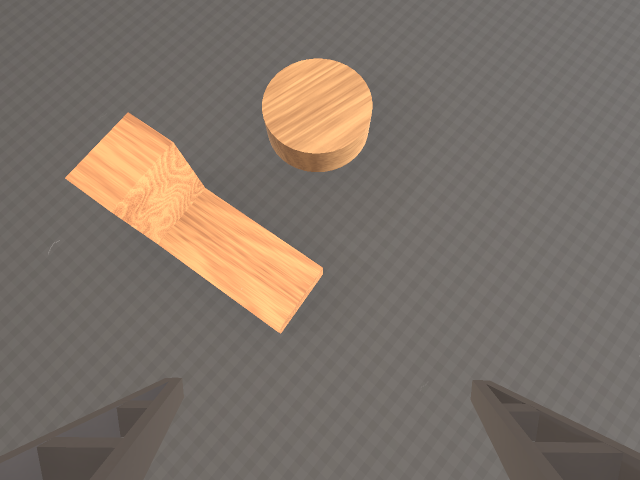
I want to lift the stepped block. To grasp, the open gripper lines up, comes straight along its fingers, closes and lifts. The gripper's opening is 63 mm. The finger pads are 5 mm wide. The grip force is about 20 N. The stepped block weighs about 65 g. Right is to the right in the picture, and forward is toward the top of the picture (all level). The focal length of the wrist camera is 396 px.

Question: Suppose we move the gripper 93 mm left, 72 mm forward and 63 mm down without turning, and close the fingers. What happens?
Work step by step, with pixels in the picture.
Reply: Open fingertips: (33, 199) and (180, 199)
Their height above the table: 57 mm
Way in: clear.
The fingers overlap it by 8 mm from their tips.
They only catch its edge, so the first finger pushes it aside.
Answer: A finger catches its edge, and pushes it aside.

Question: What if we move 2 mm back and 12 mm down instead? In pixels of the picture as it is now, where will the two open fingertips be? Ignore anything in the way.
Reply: (198, 392) and (455, 394)

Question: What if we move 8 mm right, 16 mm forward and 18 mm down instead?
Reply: (241, 321) and (473, 323)
